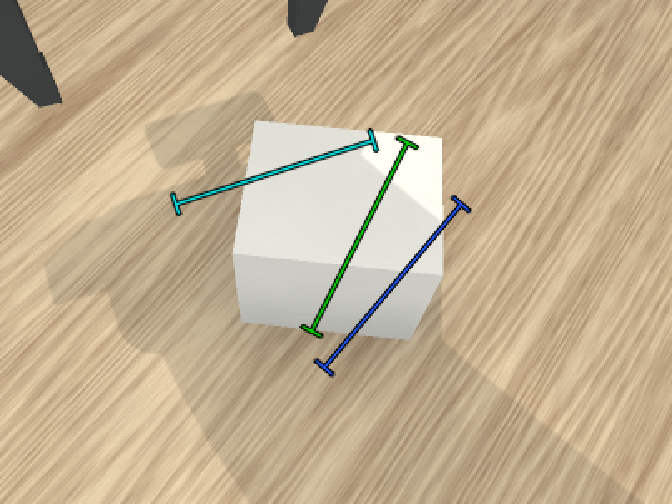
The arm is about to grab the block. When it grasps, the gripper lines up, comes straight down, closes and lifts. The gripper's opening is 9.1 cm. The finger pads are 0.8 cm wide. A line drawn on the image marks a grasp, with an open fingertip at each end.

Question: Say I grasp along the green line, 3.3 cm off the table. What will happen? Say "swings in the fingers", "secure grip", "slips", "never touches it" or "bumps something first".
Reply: secure grip
